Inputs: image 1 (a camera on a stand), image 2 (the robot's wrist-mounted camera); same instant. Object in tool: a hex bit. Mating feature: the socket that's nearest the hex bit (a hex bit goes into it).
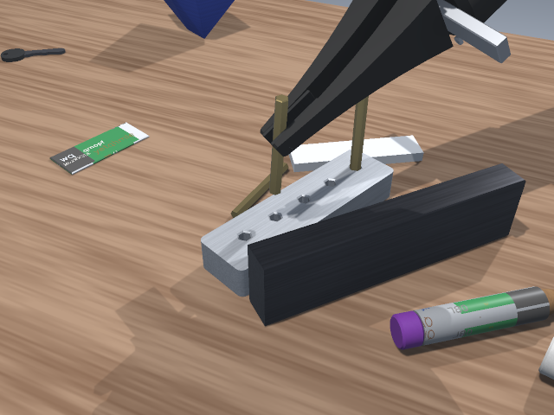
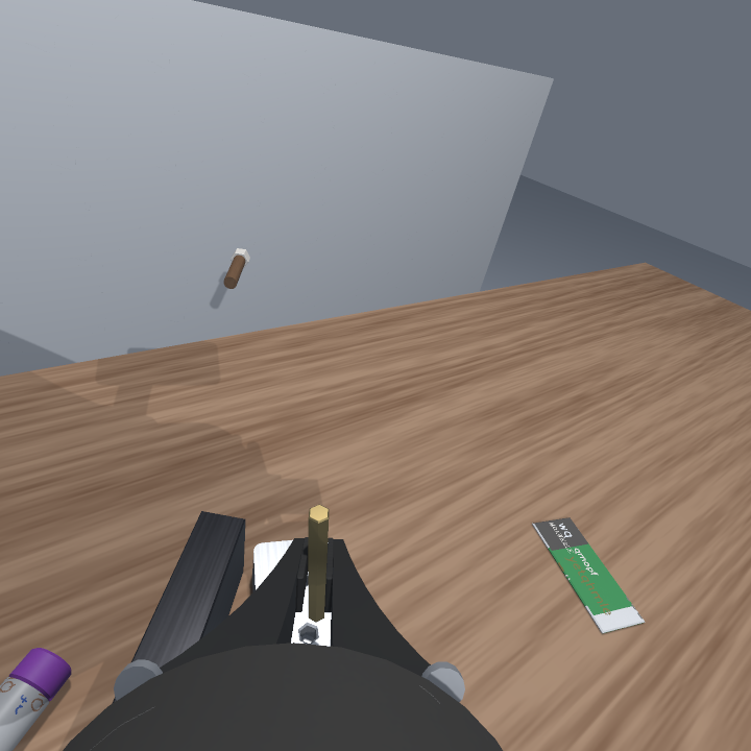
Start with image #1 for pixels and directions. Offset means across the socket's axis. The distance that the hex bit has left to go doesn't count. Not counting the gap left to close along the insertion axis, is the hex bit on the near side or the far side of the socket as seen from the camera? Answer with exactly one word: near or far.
far
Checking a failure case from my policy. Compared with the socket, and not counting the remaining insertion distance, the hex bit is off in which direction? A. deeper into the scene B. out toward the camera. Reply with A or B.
A
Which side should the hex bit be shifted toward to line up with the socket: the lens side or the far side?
the lens side
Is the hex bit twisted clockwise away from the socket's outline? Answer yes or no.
Yes
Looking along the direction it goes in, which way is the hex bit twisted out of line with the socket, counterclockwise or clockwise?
It's twisted 11.7° clockwise out of line.
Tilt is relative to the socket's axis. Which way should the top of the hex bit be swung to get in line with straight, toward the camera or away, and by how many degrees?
Away from the camera, 4.8°
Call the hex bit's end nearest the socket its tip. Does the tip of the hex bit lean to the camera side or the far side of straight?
It leans to the far side, by 4.8°.
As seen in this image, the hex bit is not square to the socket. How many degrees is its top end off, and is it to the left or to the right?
3.2 degrees, to the right
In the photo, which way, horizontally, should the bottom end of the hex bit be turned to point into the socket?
Right
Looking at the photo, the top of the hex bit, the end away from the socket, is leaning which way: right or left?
right
